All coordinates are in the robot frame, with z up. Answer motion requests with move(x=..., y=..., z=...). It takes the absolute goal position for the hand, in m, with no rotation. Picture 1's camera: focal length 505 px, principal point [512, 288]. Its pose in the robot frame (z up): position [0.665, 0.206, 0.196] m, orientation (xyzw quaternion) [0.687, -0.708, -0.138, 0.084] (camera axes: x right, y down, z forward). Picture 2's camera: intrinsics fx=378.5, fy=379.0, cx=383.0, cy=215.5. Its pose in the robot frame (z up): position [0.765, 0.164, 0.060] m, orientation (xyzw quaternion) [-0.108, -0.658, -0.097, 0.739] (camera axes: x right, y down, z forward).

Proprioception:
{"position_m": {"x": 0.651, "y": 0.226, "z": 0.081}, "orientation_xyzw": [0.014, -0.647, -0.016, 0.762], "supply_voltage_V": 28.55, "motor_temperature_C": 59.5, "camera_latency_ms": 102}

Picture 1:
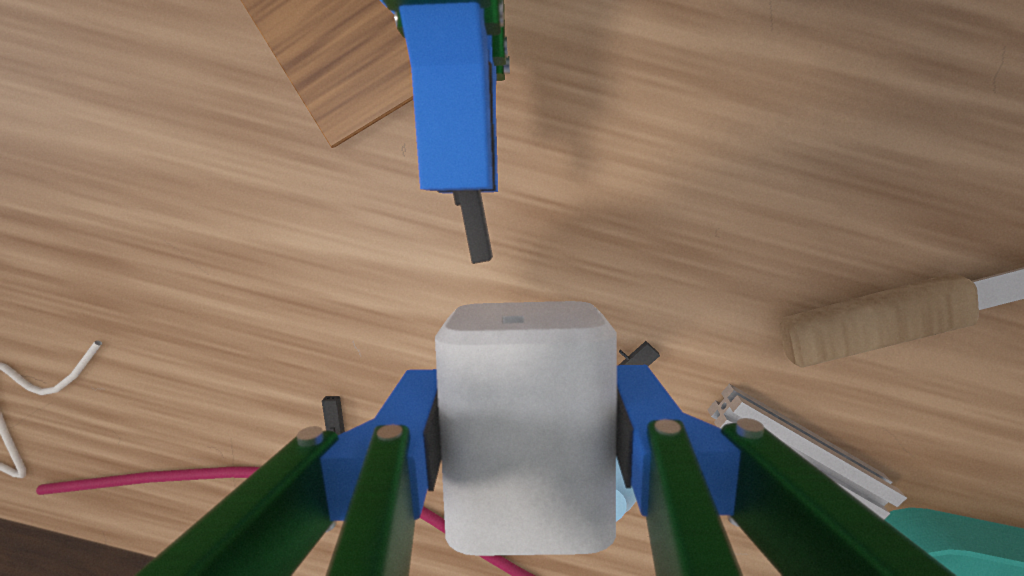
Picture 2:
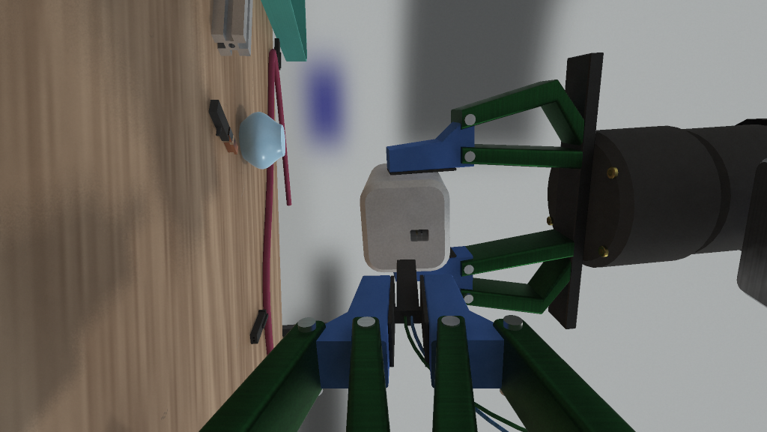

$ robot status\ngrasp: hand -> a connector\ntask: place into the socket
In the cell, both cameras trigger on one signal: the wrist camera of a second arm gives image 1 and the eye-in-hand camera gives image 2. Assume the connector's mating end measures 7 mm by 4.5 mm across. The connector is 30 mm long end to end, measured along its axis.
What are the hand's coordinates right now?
{"x": 0.651, "y": 0.226, "z": 0.081}
